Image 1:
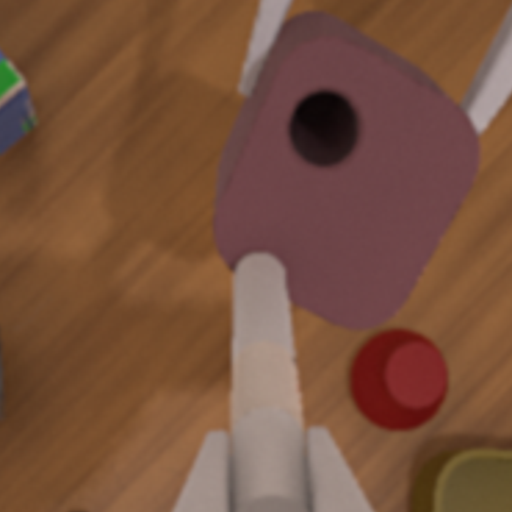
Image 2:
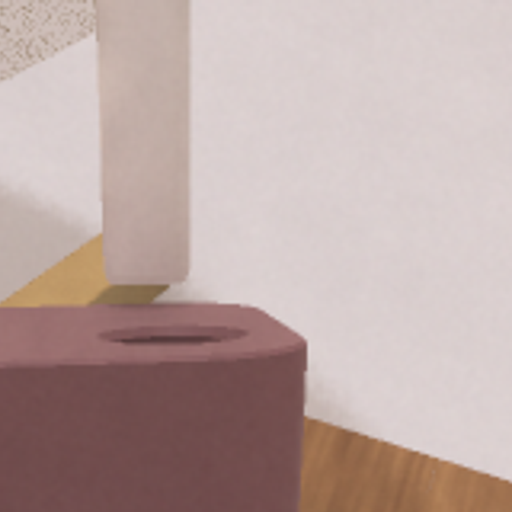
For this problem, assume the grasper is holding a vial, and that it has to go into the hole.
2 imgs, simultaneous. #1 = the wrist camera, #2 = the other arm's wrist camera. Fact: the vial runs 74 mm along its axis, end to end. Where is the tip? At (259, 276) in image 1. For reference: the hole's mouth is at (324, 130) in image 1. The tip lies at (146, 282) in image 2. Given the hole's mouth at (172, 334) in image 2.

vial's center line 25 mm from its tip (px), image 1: (262, 336)
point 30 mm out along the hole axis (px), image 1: (341, 180)
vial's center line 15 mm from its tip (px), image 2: (144, 95)
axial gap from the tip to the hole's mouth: 2 mm
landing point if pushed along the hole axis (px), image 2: (147, 305)
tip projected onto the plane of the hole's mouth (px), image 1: (259, 272)
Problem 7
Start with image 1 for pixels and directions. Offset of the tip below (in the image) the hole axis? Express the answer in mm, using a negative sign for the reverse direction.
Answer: 20
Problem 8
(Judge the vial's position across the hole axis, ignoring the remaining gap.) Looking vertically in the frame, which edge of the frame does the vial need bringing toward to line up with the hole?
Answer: The top edge
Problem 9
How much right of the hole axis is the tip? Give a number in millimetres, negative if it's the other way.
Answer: -10
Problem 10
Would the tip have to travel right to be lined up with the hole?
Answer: yes
